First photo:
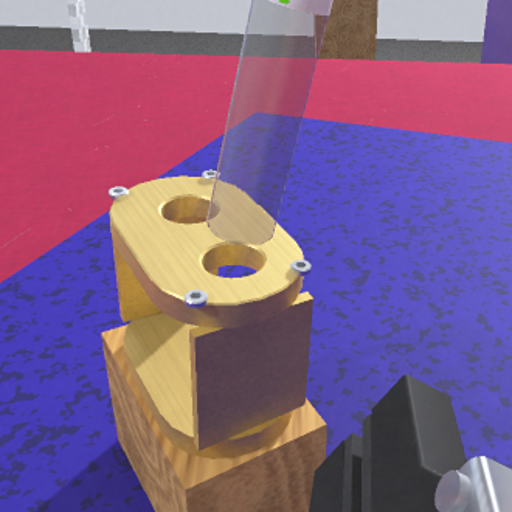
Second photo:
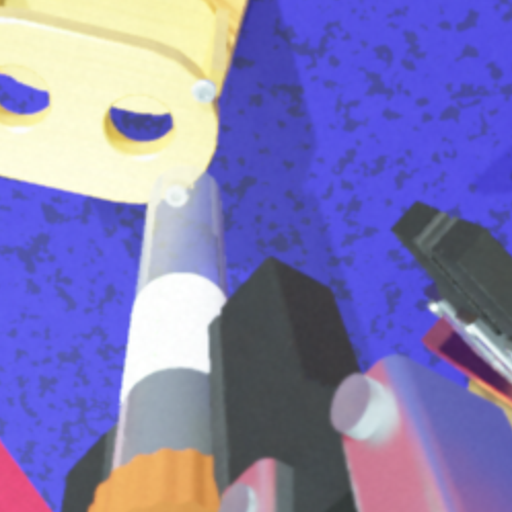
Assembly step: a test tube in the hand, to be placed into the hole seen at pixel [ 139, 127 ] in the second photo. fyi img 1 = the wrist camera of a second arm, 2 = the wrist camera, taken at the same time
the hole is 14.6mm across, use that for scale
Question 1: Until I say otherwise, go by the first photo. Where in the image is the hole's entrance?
[233, 258]
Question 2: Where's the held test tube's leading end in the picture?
[239, 230]
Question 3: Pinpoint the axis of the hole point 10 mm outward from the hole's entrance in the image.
[233, 223]
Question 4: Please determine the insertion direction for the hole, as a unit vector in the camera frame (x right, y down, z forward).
[-0.13, 0.85, 0.51]
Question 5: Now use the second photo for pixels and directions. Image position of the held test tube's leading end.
[185, 197]
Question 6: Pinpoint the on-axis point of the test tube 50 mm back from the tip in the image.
[181, 325]
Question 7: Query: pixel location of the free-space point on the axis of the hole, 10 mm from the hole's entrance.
[133, 151]
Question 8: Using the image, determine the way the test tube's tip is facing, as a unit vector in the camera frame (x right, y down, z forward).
[-0.02, -0.26, 0.97]
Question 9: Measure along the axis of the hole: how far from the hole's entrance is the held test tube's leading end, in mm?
16 mm
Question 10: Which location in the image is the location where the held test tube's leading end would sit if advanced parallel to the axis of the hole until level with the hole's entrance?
[190, 157]
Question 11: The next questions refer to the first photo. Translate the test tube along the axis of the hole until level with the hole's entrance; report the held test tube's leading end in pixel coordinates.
[239, 290]
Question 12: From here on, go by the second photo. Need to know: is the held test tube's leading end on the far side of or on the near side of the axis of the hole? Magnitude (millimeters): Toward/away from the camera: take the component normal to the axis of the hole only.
far side, 5 mm
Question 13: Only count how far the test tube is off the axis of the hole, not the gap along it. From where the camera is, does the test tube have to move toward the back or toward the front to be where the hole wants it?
front
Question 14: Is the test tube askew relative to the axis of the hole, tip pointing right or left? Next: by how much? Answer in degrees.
left, 1°
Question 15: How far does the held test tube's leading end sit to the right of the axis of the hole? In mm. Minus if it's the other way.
12
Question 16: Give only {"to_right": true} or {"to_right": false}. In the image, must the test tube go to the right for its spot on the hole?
{"to_right": false}
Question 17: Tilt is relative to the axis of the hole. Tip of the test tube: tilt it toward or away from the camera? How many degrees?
Toward, 12°
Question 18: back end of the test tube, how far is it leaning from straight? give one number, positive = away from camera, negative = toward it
-12°
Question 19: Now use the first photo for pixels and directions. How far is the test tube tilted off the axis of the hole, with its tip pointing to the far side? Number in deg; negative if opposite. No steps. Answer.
-4
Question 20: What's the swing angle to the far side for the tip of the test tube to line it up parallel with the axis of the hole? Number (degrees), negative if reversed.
4
